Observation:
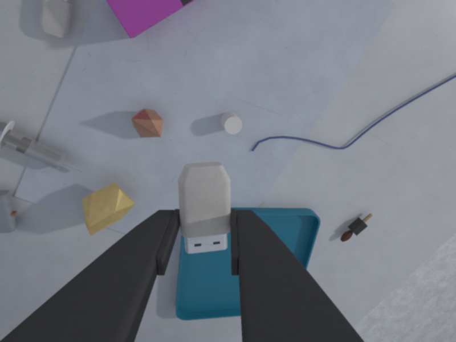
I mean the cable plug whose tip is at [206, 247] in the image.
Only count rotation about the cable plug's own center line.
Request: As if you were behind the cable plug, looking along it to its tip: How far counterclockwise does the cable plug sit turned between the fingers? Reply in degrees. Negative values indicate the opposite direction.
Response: 12
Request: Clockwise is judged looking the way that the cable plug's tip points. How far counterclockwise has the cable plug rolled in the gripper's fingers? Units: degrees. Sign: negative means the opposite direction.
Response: 12
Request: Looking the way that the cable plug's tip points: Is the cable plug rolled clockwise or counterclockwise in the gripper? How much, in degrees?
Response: counterclockwise, 12°
